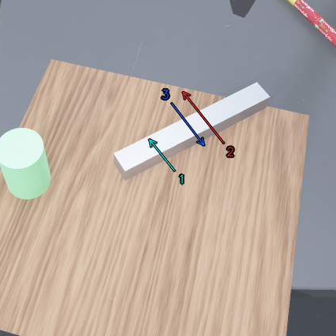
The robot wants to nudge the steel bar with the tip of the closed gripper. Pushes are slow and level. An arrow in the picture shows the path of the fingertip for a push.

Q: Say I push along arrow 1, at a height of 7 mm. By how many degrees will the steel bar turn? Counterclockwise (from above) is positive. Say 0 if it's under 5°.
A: -21
